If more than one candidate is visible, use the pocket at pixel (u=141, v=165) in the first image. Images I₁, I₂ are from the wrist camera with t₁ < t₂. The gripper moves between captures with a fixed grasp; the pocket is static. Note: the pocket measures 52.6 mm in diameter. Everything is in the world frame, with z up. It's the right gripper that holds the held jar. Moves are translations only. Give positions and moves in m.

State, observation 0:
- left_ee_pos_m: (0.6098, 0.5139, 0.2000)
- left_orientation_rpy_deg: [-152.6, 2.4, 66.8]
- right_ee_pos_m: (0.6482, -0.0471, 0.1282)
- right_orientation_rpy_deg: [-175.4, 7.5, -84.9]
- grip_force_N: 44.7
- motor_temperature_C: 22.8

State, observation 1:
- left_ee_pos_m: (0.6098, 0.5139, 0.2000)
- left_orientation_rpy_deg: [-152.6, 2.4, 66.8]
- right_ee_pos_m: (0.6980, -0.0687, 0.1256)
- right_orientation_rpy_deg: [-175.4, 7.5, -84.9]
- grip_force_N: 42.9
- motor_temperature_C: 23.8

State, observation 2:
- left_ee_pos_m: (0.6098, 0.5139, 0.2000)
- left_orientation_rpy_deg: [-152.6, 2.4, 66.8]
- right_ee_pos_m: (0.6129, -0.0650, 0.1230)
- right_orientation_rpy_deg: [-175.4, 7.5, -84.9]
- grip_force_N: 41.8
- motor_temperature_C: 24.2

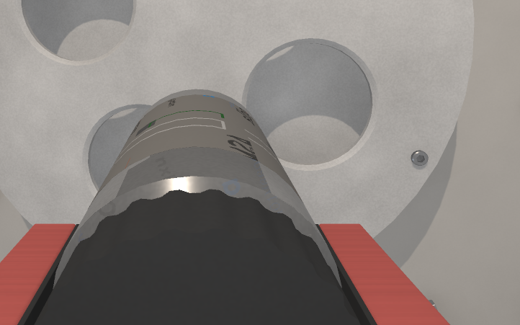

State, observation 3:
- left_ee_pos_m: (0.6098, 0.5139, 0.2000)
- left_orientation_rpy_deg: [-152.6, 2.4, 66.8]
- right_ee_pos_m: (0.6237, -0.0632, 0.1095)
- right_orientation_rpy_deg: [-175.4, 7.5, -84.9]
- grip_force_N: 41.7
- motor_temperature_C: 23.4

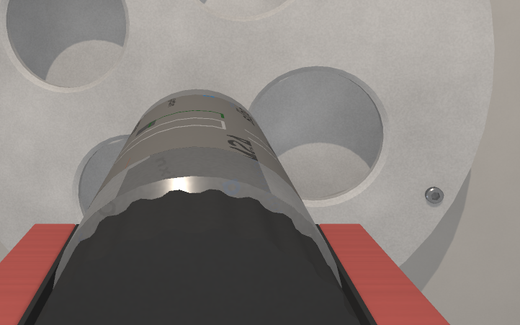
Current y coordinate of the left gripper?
0.5139
